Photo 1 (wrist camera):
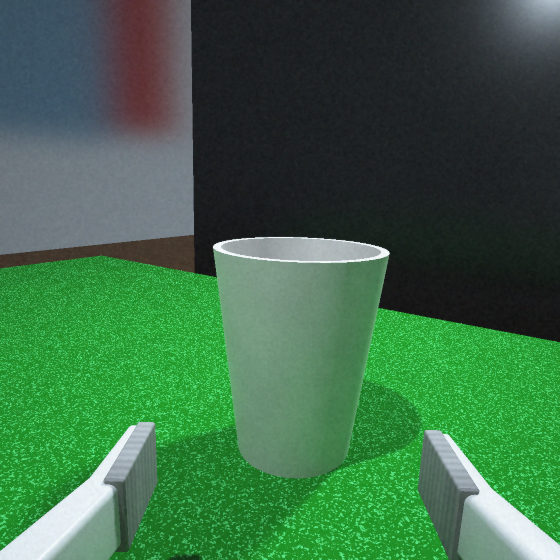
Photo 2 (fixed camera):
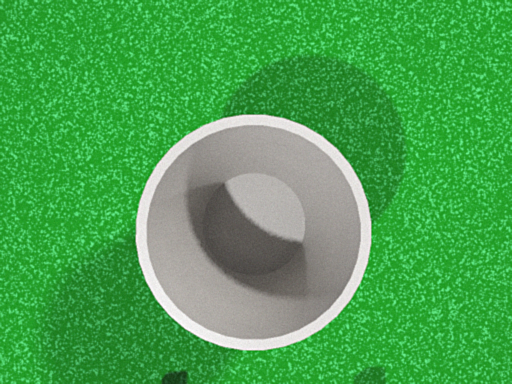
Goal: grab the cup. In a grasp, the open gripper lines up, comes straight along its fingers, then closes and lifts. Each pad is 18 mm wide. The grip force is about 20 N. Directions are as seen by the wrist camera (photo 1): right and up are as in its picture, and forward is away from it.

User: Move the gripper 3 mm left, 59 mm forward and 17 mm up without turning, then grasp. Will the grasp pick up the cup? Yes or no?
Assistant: No

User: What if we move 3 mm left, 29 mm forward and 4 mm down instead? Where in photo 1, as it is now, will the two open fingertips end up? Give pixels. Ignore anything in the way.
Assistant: (171, 433) and (388, 439)

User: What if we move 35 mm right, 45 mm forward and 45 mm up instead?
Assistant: (272, 298) and (469, 304)

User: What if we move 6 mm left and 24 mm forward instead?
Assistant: (160, 426) and (383, 432)
